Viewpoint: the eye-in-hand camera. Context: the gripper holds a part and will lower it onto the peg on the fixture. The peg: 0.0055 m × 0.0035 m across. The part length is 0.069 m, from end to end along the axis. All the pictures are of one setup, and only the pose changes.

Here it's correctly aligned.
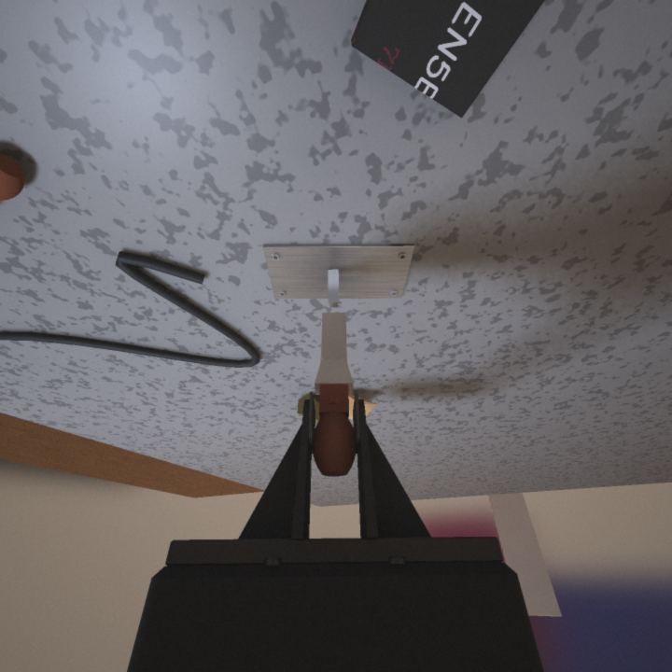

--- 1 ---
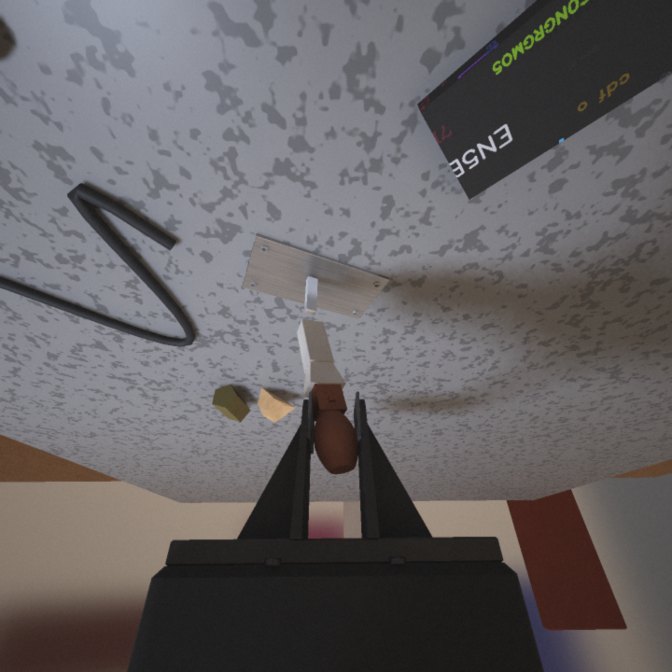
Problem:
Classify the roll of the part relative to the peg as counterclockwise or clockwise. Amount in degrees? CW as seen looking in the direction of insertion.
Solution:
3 degrees counterclockwise

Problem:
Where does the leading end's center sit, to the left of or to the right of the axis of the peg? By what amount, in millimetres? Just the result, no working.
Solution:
0.3 mm right

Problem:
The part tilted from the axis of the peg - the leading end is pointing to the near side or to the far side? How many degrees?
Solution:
8 degrees to the far side

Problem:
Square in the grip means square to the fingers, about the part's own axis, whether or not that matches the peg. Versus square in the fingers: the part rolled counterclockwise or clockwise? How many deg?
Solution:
20 degrees clockwise

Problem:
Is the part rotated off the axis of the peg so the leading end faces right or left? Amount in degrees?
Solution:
11 degrees left

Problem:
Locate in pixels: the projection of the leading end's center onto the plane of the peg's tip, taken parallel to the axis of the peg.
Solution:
(311, 310)

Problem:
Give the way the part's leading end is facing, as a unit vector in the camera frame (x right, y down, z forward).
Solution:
[-0.21, -0.72, 0.66]

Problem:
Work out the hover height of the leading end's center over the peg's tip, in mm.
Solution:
10.6

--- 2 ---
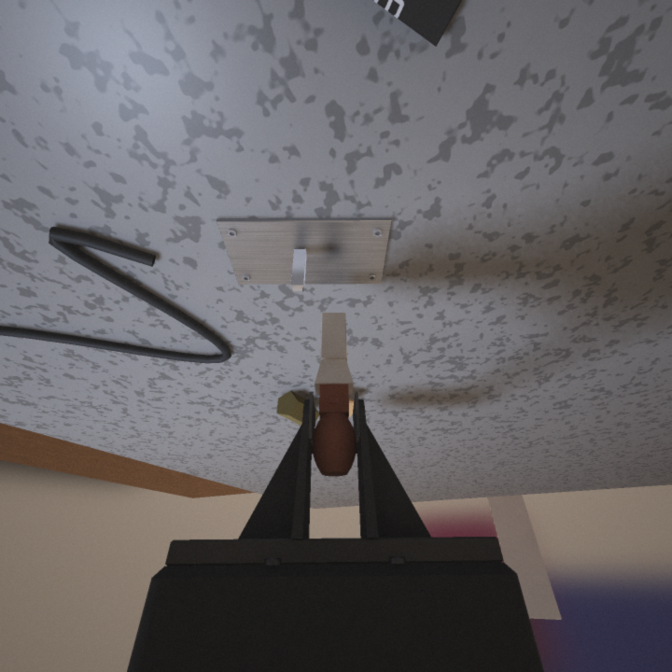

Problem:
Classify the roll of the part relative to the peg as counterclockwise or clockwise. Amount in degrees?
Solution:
0 degrees

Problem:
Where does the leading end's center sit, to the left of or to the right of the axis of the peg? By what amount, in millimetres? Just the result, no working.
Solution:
16.6 mm right

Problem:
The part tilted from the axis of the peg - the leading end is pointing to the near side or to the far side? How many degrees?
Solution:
0 degrees

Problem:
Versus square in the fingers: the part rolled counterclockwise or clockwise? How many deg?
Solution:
0 degrees

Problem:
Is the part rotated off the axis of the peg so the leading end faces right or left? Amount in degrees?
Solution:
0 degrees

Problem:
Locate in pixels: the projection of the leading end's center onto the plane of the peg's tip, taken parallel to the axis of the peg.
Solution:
(333, 318)

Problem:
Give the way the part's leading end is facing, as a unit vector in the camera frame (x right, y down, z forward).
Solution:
[-0.01, -0.81, 0.58]

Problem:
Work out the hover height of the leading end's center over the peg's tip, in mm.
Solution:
0.2

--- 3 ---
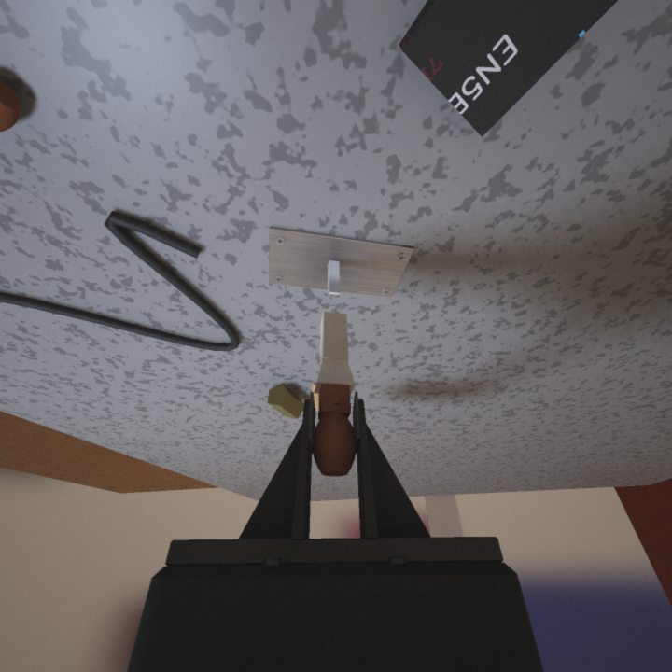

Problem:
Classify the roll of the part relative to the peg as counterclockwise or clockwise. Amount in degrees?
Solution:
0 degrees

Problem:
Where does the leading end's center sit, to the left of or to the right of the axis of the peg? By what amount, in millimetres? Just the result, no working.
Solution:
0.2 mm left

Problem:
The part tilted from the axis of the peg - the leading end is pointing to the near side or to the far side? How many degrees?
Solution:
0 degrees

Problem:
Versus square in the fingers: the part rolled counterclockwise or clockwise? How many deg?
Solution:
10 degrees clockwise

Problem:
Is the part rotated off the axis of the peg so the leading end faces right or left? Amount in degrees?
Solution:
0 degrees

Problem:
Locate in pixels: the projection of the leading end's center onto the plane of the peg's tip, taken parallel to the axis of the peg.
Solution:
(333, 295)

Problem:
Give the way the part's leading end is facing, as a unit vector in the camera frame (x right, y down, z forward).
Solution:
[-0.01, -0.81, 0.58]

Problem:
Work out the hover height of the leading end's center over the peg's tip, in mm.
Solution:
14.5

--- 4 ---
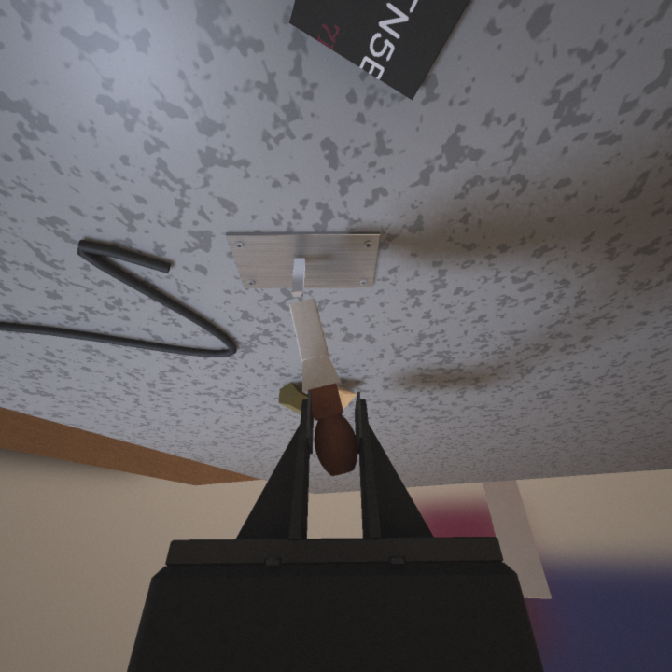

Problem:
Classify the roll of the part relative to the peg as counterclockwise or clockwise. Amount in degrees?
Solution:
5 degrees counterclockwise

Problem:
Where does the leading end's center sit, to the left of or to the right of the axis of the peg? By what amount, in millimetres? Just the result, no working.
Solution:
3.1 mm right

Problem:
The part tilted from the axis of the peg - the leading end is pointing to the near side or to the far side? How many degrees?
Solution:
16 degrees to the near side

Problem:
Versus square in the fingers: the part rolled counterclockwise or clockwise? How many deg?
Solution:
3 degrees counterclockwise

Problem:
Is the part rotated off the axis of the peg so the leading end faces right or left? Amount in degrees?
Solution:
15 degrees left

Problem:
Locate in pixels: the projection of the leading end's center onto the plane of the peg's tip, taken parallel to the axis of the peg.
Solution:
(305, 280)

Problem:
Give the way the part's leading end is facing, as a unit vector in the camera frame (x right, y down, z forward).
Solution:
[-0.24, -0.93, 0.27]

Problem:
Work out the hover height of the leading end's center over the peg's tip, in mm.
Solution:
14.1

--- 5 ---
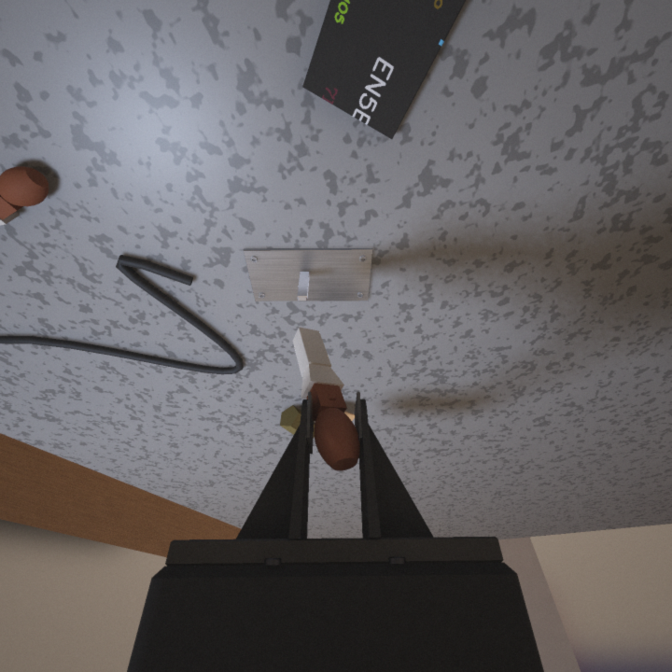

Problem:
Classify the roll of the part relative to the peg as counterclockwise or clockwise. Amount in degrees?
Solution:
26 degrees clockwise

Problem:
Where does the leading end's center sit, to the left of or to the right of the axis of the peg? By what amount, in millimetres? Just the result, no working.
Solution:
3.7 mm right

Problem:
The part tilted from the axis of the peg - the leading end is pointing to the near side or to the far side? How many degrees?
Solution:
8 degrees to the far side

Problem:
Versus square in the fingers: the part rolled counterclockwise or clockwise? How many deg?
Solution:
25 degrees clockwise

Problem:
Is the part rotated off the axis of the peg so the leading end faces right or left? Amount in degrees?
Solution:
13 degrees left

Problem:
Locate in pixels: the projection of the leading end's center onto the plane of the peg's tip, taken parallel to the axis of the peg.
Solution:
(308, 299)

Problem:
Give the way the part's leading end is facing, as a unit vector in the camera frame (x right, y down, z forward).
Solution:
[-0.26, -0.62, 0.74]

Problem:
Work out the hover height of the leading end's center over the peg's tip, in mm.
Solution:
28.8

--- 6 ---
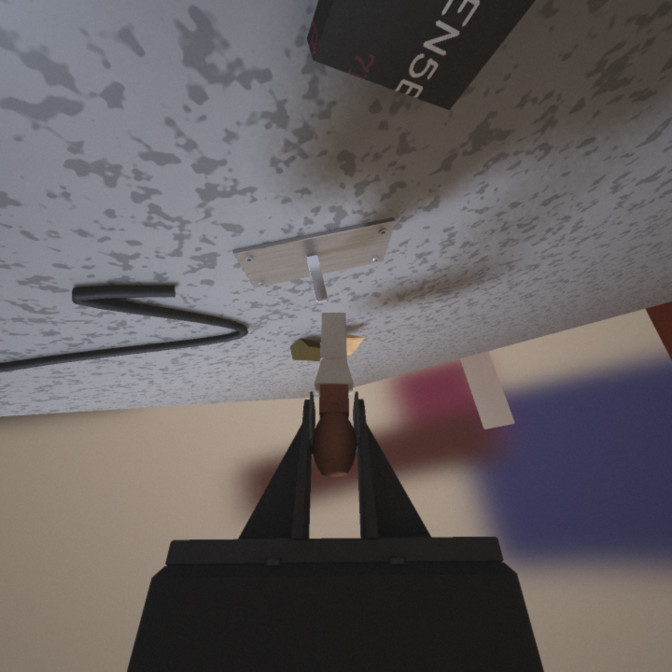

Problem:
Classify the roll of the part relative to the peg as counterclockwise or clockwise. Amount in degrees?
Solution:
2 degrees clockwise

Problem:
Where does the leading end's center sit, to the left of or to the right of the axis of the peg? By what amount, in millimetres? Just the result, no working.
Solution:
3.3 mm right

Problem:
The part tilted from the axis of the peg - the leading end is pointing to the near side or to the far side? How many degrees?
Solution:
22 degrees to the far side

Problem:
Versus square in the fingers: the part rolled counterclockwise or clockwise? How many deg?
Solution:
0 degrees

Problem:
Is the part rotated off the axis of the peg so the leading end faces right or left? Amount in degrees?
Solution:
11 degrees right

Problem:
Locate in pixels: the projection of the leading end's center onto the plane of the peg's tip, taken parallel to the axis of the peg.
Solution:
(329, 299)

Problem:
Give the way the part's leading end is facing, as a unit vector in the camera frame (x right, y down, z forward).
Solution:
[-0.01, -0.81, 0.58]

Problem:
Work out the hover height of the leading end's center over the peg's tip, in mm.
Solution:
9.5
